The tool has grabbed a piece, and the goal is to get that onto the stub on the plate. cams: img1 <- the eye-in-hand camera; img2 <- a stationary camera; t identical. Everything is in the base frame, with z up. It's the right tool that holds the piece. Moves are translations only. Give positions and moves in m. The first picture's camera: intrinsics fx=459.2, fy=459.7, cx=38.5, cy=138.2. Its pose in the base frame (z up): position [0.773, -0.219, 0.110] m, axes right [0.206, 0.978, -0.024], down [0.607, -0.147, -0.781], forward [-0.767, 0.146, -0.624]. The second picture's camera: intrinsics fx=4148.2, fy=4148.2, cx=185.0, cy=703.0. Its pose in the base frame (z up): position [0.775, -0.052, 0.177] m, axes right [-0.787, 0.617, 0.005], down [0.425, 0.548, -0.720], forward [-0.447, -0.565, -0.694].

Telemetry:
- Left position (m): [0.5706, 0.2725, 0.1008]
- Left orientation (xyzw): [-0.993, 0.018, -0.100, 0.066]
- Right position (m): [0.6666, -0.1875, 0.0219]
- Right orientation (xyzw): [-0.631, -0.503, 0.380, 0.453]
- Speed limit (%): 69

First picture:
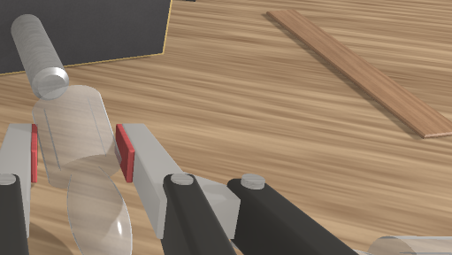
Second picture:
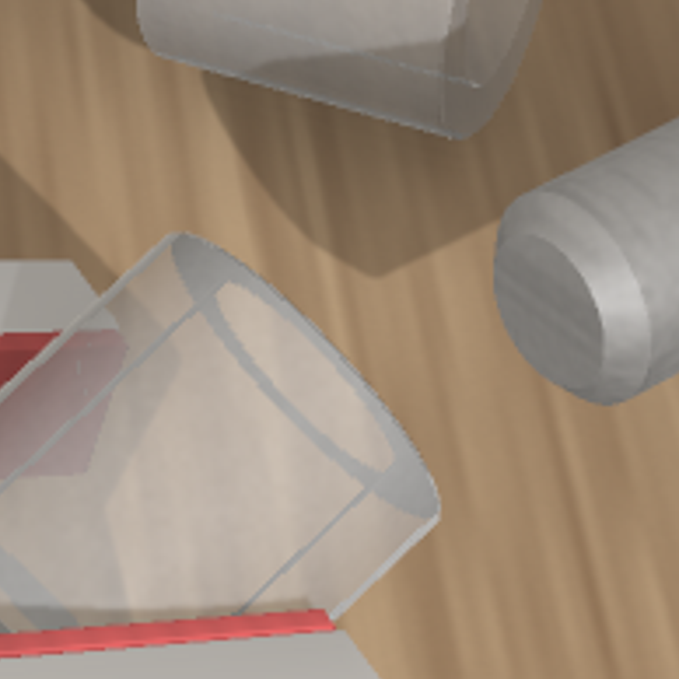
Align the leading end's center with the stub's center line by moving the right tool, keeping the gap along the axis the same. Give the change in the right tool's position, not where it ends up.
[0.0000, -0.0003, -0.0047]
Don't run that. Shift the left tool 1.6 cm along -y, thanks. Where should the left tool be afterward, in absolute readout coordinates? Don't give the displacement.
[0.5706, 0.2565, 0.1008]
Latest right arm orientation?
[-0.631, -0.503, 0.380, 0.453]
